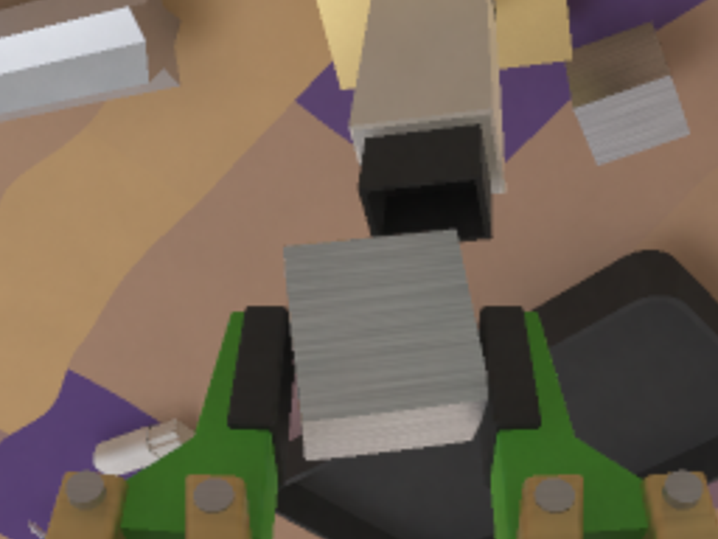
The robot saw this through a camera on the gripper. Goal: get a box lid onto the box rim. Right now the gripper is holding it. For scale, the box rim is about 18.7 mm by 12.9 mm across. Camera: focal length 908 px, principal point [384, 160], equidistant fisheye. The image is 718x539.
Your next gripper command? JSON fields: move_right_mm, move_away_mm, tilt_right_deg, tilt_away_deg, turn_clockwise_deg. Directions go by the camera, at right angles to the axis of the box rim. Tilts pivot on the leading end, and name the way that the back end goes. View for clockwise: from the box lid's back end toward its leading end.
{"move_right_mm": 8.1, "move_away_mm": -1.9, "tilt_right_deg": -13, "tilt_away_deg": -18, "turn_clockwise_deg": -14}

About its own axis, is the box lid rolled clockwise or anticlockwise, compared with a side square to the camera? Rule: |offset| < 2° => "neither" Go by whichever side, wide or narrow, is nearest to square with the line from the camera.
clockwise

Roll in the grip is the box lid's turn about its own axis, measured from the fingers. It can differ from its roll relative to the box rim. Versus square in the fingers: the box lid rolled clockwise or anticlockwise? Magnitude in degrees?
clockwise, 3°
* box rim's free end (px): [426, 214]
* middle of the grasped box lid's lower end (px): [367, 267]
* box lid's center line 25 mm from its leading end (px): [393, 431]
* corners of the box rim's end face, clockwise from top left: [357, 189], [481, 174], [492, 239], [375, 251]
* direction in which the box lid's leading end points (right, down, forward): [-0.14, -0.82, 0.55]
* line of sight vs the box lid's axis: 63°
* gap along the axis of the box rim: 10.4 mm
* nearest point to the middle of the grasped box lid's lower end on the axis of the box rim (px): [424, 262]
